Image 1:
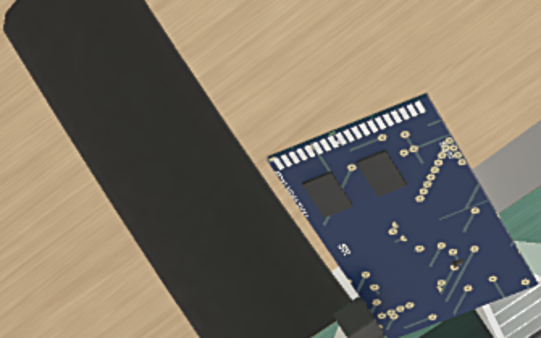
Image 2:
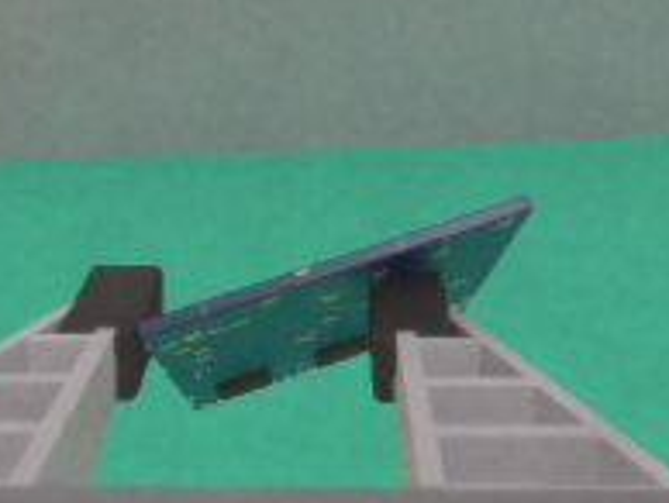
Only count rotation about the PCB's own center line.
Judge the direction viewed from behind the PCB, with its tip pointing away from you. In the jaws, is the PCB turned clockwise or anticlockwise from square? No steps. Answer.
Anticlockwise
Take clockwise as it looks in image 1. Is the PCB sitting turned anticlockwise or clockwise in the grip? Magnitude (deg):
Clockwise, 19°
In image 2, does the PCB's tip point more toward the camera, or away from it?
Away
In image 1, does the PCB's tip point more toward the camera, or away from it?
Toward
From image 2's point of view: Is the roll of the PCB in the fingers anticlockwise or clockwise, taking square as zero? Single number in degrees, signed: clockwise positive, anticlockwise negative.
-19
